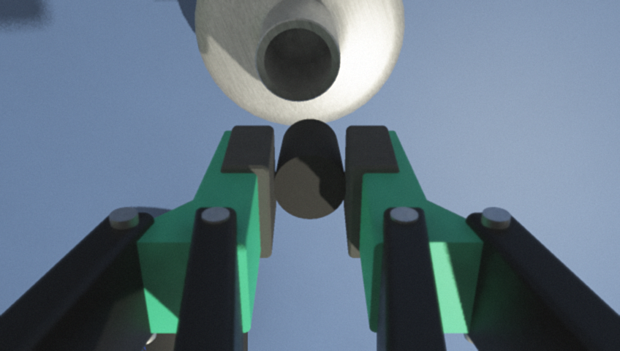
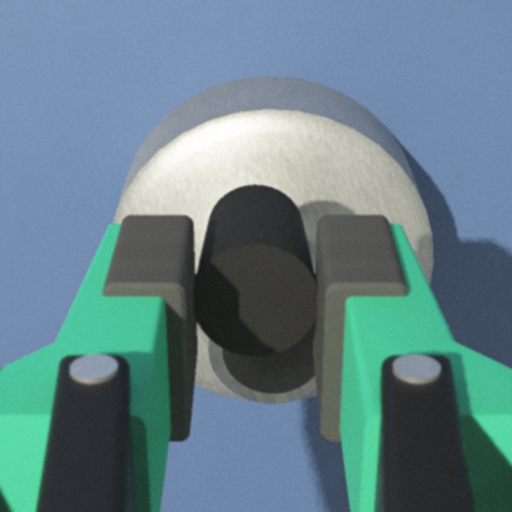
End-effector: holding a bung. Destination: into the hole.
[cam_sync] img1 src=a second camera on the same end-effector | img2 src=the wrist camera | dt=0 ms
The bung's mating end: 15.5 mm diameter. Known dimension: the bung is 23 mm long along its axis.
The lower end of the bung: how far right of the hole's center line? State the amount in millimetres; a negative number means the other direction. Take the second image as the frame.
-2.5

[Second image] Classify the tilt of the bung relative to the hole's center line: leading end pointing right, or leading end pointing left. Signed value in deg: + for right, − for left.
0

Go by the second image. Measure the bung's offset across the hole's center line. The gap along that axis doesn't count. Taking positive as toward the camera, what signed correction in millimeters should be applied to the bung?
-21.6 mm

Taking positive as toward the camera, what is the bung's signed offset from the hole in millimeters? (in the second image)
+21.6 mm
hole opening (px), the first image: (297, 61)
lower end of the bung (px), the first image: (309, 144)
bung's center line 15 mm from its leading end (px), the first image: (309, 171)
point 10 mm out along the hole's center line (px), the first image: (297, 75)
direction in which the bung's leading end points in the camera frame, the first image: [0.00, -0.47, 0.88]
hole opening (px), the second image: (273, 350)
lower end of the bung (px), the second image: (255, 229)
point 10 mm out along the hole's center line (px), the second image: (274, 384)
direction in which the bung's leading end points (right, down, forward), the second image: [0.00, -0.47, 0.88]
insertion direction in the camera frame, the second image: [0.00, -0.47, 0.88]
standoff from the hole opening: 1.1 mm
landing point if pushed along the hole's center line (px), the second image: (255, 226)
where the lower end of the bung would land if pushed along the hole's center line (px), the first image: (309, 142)
